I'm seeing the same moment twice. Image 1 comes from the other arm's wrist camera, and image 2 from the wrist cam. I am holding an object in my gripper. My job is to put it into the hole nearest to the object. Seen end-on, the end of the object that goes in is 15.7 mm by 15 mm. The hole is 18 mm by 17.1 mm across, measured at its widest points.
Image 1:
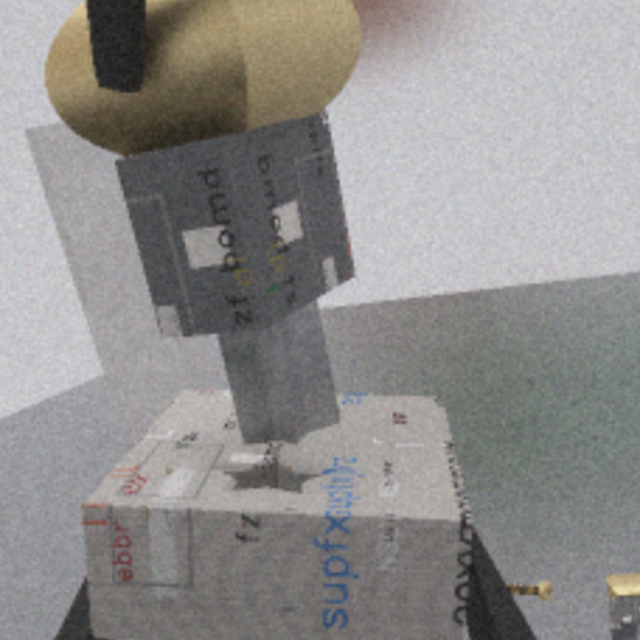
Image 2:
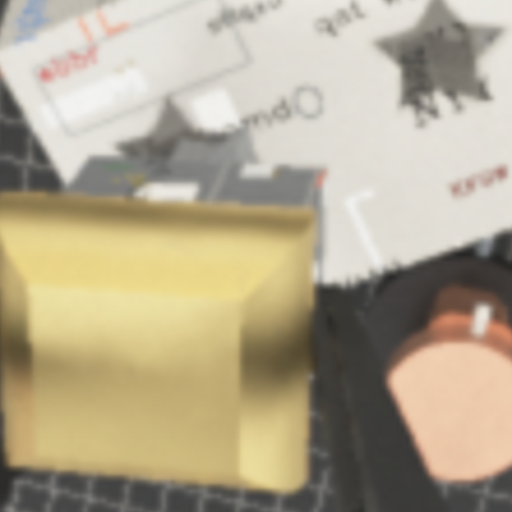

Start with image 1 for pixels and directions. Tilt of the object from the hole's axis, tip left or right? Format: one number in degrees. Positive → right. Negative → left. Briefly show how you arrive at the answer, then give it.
Tip at (290, 430)
50 mm back along its center line: (216, 91)
If it were straight, that would be at (293, 84)
The difference has a component of 76.5 px left
At about 7.19 px/mm, that's 76.5 / 7.19 = 10.6 mm
Its tail end leans asin(10.6 / 50) = 12° that way, so its tip points right
Answer: 12

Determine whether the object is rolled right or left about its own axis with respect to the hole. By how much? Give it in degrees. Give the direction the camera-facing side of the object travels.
left, 24 degrees

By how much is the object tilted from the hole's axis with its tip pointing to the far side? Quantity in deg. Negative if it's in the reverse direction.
3

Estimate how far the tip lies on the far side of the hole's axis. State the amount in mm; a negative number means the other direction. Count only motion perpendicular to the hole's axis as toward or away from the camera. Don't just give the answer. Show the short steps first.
Image 1: tip at (290, 430), hole at (271, 474)
Image 2: tip at (230, 173), hole at (177, 160)
Let g be the gap along the axis, d the offset away from image 1's camera, and s the offset to the right in image 1
s ≈ 3.1 mm
In image 1 it looks 7.1 mm out along the axis: 0.95 g + 0.31 d = 7.1
In image 2 it looks 7.4 mm across the axis (right is positive): 0.83 d + 0.56 s = 7.4
Solving: g = 5.2 mm, d = 6.8 mm
Answer: 6.8
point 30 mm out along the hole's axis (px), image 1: (271, 275)
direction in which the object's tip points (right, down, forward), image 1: [0.20, 0.89, 0.40]
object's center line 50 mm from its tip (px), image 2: (161, 324)
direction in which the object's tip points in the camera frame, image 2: [0.20, -0.39, 0.90]
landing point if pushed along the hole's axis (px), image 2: (230, 156)
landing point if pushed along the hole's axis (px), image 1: (290, 461)

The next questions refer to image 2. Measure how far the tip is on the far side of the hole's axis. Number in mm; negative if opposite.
-1.1

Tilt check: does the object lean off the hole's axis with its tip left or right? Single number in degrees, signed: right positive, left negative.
9

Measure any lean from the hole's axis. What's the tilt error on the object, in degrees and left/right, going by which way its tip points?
9° right
